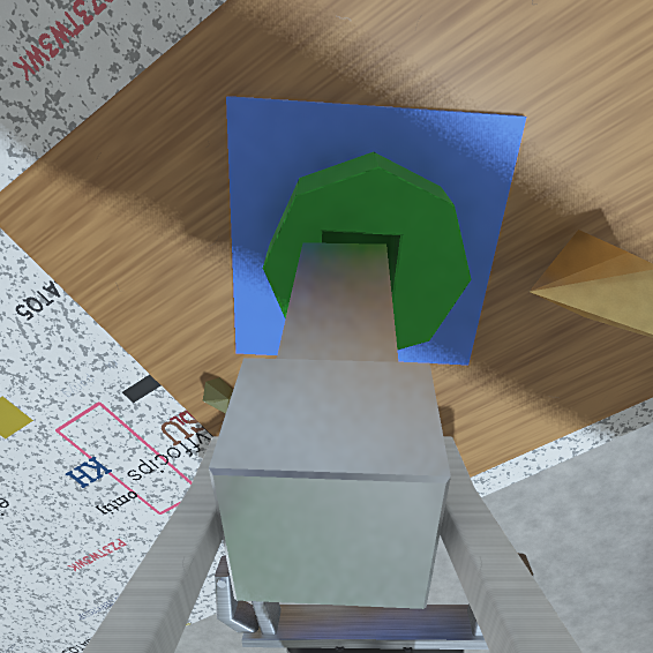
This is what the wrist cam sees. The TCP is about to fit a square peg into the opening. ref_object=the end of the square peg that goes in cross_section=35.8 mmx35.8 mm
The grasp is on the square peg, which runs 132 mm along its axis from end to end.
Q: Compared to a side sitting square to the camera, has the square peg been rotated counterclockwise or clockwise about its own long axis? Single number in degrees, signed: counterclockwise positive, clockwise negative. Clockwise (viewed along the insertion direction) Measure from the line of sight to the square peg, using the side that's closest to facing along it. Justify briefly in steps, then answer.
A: Across its leading end, its midline runs from [304, 279] to [384, 281]
Square to the camera, that would run from [304, 278] to [384, 282]
So it's rolled about 2° counterclockwise
Answer: 2
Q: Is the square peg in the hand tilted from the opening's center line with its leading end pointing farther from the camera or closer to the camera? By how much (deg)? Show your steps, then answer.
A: If it were straight, the square peg would be seen about 24° from end-on
It's seen about 28° from end-on
Its tail end leans 28 - 24 = 4° farther from the camera, so its leading end points closer to the camera
Answer: 4° closer
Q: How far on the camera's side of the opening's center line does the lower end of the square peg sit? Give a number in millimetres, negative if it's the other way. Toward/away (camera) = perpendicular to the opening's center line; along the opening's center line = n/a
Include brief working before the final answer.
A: Leading end at [344, 280], opening at [358, 270]
Gap along the axis ≈ 23.9 mm
Pushed straight in, it lands at [343, 260]
Its miss has a component of 11.4 px closer to the camera
Scale that way ≈ 1.89 px/mm
Offset = 11.4 / 1.89 = 6.0 mm
Answer: 6.0
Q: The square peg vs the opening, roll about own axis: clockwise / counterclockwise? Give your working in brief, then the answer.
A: Across its leading end, its midline runs from [304, 279] to [384, 281]
Matched to the opening, that would run from [304, 277] to [383, 283]
So it's rolled about 4° counterclockwise
Answer: counterclockwise
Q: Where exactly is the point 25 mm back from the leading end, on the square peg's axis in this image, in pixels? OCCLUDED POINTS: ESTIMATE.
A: [342, 309]
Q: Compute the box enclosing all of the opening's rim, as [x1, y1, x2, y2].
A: [318, 231, 400, 305]
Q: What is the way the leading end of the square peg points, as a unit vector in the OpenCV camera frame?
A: [0.05, -0.55, 0.83]
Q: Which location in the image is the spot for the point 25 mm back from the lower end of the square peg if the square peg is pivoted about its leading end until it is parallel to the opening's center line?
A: [345, 306]
